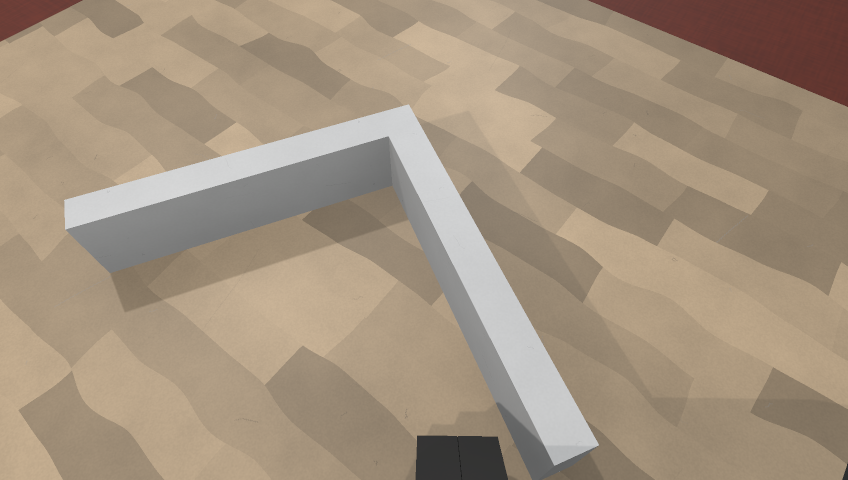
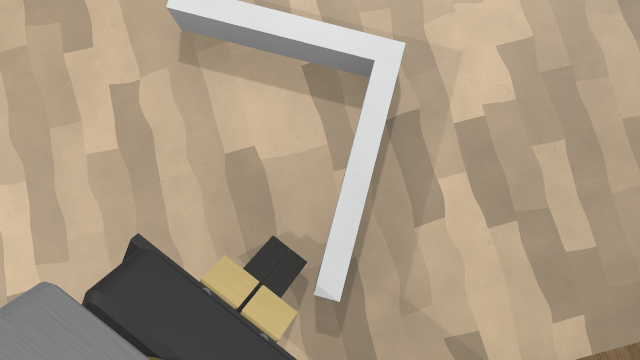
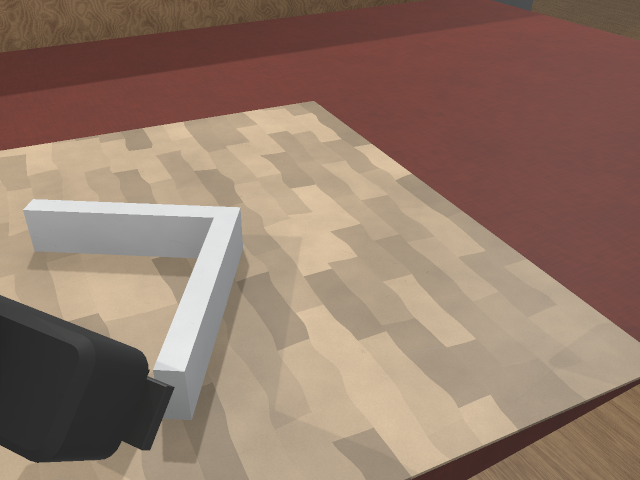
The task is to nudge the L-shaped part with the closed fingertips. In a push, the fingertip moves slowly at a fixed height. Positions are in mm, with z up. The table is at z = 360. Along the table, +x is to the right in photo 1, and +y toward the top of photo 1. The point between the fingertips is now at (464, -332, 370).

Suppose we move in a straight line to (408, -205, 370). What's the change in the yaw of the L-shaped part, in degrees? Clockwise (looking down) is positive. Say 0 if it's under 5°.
0
